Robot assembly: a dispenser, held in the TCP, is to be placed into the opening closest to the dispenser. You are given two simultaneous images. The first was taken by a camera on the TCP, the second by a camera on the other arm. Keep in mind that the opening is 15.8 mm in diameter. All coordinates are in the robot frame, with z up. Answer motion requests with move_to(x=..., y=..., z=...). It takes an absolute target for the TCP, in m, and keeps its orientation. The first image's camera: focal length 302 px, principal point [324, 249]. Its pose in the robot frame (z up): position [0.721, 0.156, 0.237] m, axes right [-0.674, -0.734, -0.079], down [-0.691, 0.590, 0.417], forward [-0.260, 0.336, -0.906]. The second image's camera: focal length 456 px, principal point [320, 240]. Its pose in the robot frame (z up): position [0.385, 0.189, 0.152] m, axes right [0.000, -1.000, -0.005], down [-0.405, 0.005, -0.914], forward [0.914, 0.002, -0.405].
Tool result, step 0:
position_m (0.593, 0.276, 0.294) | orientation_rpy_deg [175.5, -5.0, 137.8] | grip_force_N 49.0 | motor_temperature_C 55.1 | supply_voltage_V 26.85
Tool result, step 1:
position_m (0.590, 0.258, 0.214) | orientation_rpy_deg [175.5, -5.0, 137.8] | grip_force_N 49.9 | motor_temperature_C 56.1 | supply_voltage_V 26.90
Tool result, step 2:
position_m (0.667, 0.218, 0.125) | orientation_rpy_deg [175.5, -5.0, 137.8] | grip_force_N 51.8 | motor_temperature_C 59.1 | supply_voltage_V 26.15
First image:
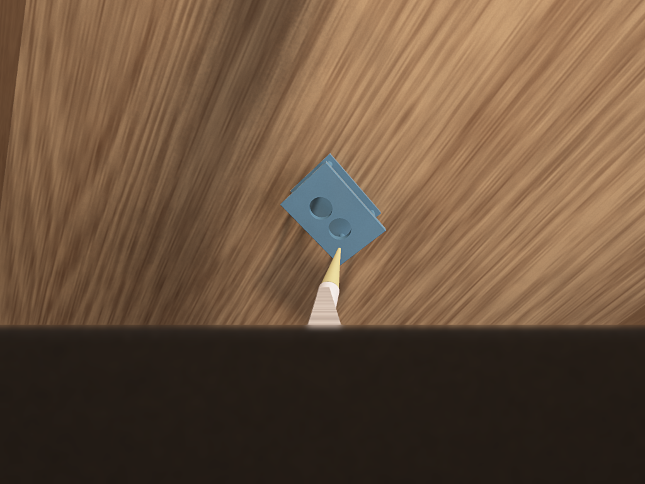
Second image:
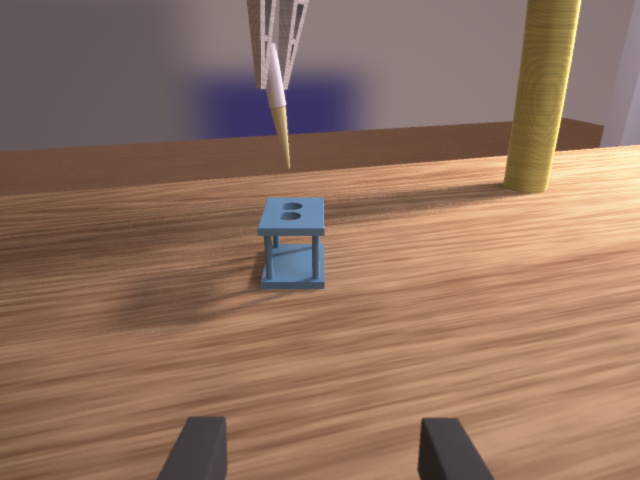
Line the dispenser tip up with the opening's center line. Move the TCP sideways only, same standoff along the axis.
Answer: move_to(x=0.668, y=0.218, z=0.125)
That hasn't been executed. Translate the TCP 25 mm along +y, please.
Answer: move_to(x=0.667, y=0.243, z=0.125)
